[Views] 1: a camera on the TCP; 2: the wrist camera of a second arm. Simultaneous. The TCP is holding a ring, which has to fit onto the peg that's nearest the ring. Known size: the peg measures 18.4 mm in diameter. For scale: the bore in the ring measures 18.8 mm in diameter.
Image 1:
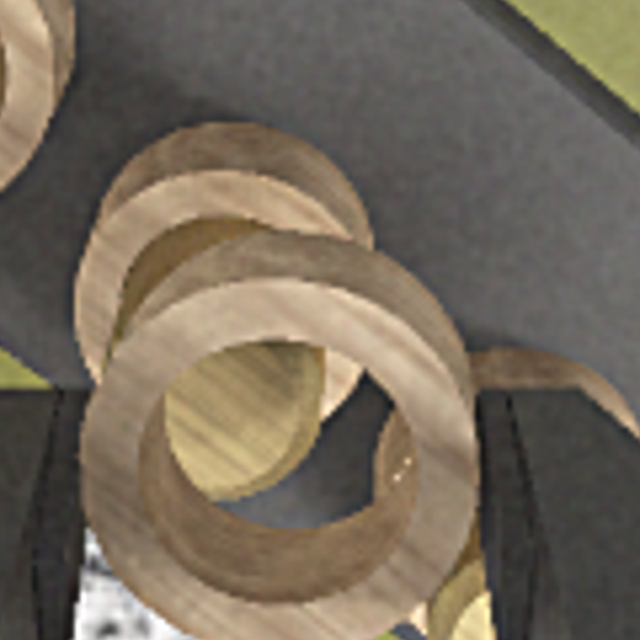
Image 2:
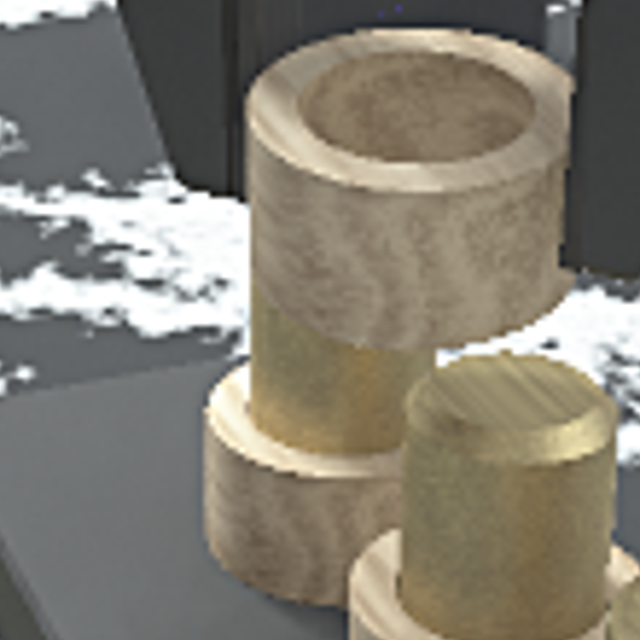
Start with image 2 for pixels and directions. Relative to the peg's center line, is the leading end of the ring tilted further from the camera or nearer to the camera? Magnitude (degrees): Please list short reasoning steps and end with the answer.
If it were straight, the ring would be seen about 65° from end-on
It's seen about 58° from end-on
Its back end leans 65 - 58 = 7° nearer to the camera, so its leading end points further from the camera
Final answer: Further, 7°
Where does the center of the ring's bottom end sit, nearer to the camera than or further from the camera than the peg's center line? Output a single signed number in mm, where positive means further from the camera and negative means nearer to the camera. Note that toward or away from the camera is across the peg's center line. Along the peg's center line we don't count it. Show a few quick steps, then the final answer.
Image 2: leading end at (413, 261), peg at (513, 389)
Image 1: leading end at (291, 409), peg at (208, 409)
Let g be the gap along the axis, d the offset away from image 2's camera, and s the offset to the right in image 2
s ≈ -8.8 mm
In image 2 it looks 9.9 mm out along the axis: 0.88 g + 0.47 d + 0.01 s = 9.9
In image 1 it looks 6.0 mm across the axis (right is positive): 0.54 d - 0.84 s = 6.0
Solving: g = 12.7 mm, d = -2.6 mm
Final answer: -2.6
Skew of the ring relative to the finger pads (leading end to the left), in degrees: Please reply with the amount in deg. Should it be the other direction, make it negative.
4
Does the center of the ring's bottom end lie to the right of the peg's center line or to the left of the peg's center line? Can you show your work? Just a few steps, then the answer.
Leading end at (413, 261), peg at (513, 389)
Gap along the axis ≈ 12.7 mm
Pushed straight on, it lands at (408, 397)
Its miss has a component of 104.8 px to the left
Scale that way ≈ 11.89 px/mm
Offset = 104.8 / 11.89 = 8.8 mm
Final answer: Left
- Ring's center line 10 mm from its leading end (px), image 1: (282, 453)
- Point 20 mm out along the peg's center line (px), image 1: (190, 526)
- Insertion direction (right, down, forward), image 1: [0.04, -0.47, 0.88]
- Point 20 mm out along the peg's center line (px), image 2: (526, 171)
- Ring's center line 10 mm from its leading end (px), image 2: (415, 155)
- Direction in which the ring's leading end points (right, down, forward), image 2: [0.01, 0.86, 0.50]
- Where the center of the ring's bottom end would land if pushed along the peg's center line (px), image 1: (296, 342)
